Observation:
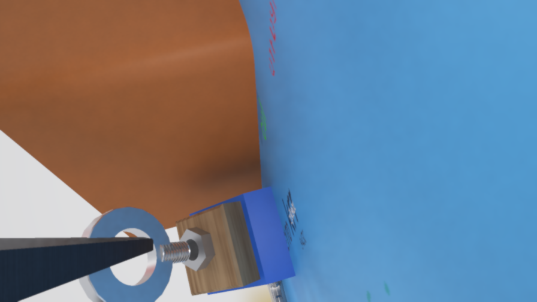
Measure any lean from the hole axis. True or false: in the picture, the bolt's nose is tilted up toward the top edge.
False
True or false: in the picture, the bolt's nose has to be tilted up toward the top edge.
True
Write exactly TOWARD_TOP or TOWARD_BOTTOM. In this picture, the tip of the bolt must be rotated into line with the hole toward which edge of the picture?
TOWARD_TOP
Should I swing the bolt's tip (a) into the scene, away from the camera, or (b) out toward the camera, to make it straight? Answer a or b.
b
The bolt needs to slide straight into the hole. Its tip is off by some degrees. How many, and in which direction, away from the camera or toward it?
6 degrees, away from the camera.
